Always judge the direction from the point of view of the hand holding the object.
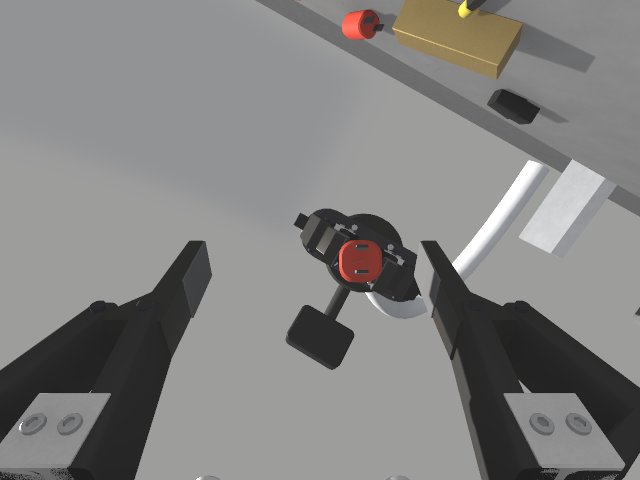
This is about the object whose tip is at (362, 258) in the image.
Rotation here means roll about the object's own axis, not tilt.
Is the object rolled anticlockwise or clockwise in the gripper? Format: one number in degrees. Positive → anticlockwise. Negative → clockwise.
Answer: -29
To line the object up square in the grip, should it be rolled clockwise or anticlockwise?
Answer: anticlockwise
